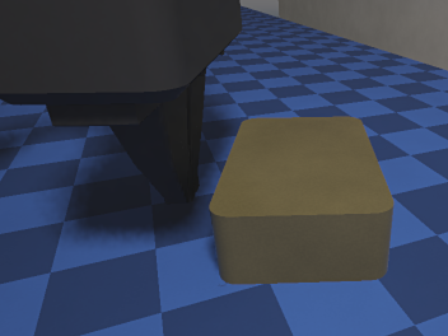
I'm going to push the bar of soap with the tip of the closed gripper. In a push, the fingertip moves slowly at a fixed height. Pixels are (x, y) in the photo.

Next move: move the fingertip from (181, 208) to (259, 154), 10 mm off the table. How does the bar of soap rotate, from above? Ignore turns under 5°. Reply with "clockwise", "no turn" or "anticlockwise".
clockwise
